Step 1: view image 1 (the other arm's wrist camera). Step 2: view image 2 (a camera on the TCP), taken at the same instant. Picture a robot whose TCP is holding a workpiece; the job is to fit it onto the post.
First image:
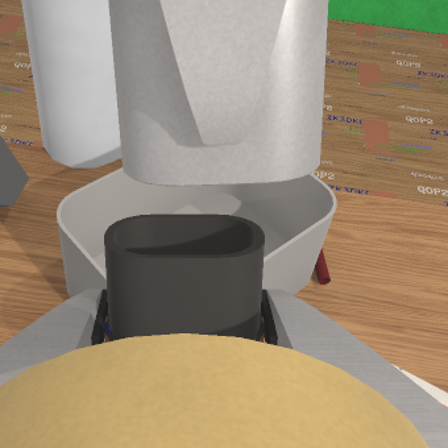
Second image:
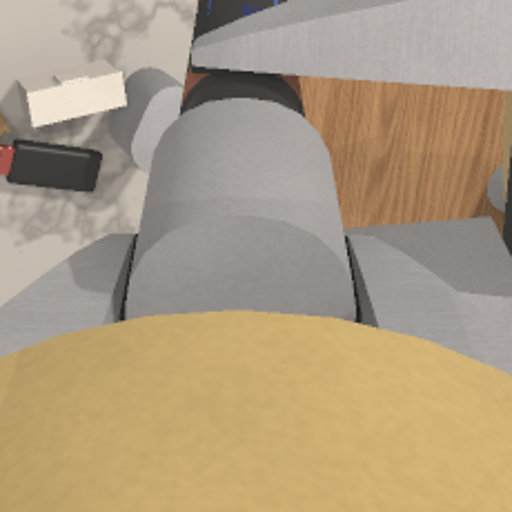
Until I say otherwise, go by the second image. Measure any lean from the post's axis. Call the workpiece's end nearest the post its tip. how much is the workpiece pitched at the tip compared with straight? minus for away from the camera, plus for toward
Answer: +2.3°
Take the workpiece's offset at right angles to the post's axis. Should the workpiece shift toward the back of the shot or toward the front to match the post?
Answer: Toward the back
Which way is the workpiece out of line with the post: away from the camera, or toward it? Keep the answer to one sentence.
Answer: It is out of line toward the camera.
